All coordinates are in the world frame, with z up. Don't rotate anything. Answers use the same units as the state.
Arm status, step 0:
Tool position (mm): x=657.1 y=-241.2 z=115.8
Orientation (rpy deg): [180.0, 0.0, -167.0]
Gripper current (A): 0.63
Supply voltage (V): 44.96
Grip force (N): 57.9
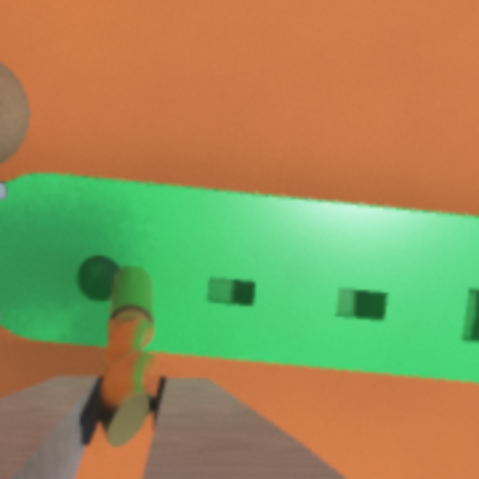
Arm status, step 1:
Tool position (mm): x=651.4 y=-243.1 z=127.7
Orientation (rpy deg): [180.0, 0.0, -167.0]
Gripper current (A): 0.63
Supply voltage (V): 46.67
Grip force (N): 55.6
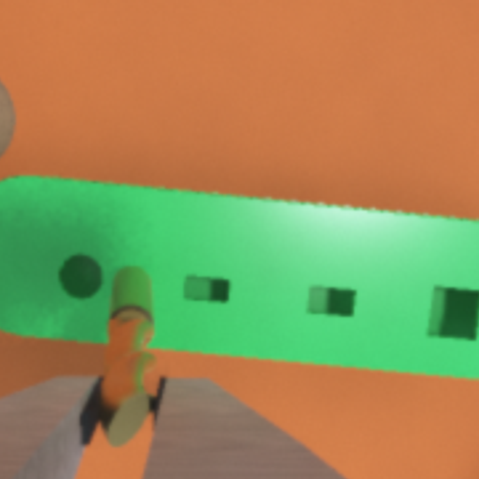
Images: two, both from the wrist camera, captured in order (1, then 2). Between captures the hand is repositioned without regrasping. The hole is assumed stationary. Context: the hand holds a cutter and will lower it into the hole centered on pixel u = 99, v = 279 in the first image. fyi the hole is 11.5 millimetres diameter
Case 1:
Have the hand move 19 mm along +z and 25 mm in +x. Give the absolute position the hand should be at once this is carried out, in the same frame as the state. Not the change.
x=676.4 y=-243.1 z=146.7
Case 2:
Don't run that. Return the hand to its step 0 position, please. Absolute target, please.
x=657.1 y=-241.2 z=115.8
